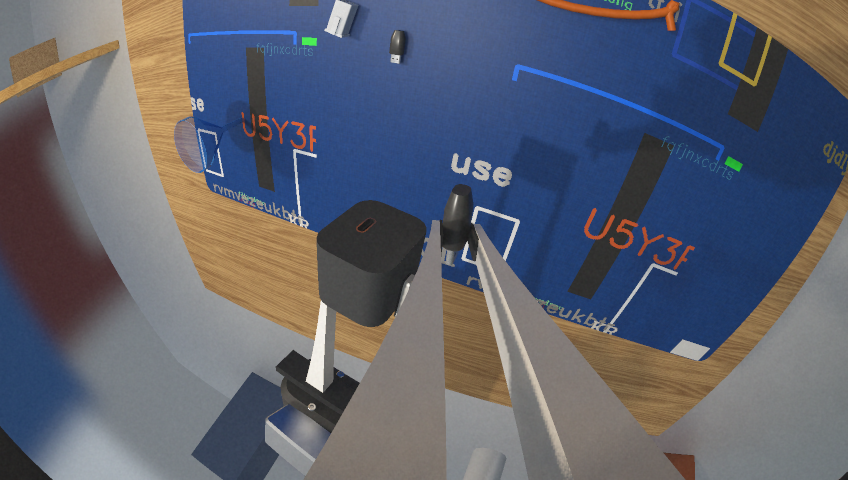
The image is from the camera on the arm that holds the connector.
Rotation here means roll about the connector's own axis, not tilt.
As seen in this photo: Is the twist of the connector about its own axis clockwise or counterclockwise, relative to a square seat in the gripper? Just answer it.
Clockwise

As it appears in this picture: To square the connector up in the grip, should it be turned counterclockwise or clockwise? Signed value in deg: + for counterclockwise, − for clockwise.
18

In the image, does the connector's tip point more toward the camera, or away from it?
Away

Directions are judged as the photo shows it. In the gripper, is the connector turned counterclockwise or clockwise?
Clockwise
